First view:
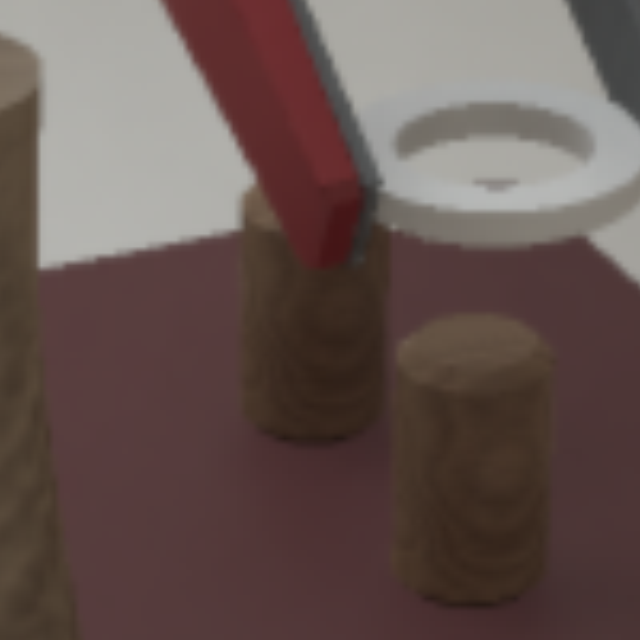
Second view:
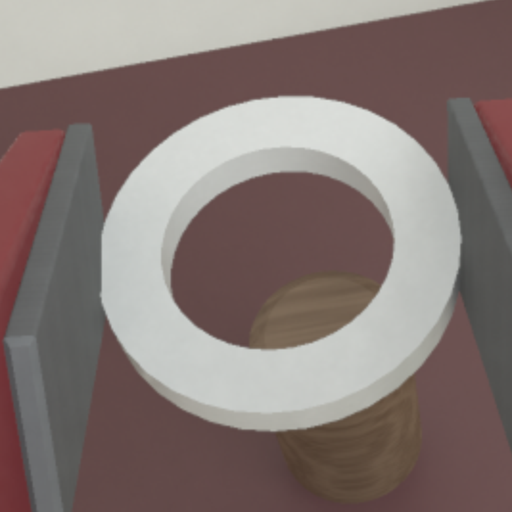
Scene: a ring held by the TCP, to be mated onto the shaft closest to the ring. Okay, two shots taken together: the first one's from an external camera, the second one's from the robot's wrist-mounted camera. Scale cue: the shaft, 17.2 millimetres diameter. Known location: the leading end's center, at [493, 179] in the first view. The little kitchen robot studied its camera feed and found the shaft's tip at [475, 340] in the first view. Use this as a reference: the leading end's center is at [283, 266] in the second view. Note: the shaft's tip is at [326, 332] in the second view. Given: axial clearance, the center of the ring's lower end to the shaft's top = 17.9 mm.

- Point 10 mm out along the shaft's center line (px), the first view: [478, 257]
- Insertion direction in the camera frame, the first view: [0.05, 0.85, 0.52]
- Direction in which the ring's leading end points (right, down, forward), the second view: [0.12, 0.52, 0.85]
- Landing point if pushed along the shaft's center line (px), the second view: [306, 351]
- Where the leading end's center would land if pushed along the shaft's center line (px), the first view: [488, 329]
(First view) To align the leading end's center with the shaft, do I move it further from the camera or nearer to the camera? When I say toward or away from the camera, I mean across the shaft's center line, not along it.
Nearer
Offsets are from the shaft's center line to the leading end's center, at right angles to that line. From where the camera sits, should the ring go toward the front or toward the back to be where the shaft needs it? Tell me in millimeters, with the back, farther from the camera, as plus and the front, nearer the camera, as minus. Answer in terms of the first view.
-2.7 mm
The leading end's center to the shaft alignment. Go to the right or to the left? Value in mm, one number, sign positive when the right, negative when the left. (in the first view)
-1.4
